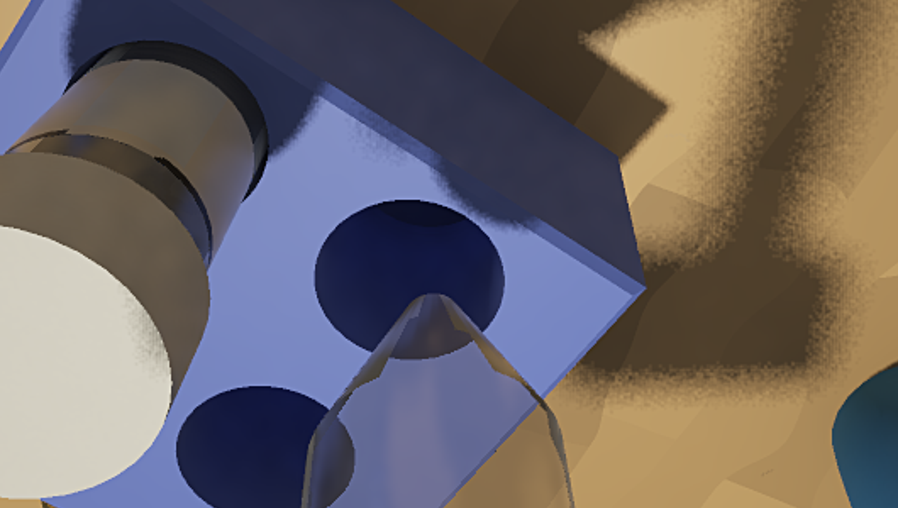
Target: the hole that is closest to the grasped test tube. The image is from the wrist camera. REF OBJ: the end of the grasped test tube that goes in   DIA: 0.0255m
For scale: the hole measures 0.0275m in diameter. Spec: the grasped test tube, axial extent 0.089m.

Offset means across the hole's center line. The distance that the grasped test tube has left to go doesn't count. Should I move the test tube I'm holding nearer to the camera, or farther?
I should move it farther.

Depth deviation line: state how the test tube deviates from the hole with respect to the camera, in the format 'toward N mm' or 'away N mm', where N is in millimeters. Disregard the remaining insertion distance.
toward 12.4 mm

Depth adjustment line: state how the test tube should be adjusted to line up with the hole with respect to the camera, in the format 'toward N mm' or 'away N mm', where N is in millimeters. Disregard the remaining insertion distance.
away 12.4 mm

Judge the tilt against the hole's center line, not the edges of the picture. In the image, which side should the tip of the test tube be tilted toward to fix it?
Right

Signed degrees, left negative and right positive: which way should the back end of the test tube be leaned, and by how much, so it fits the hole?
-6°

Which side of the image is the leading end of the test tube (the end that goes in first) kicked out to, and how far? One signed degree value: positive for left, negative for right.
6°

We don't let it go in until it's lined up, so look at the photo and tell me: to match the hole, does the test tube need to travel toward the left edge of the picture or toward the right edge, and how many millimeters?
Toward the left edge, 3.4 mm

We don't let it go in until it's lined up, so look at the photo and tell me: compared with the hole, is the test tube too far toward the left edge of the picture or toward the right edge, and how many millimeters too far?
Toward the right edge, 3.4 mm

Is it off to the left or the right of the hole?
right

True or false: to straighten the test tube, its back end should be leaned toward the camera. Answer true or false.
true

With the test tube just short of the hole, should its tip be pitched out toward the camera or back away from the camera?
Back away from the camera

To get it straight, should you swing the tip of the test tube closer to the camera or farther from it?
farther
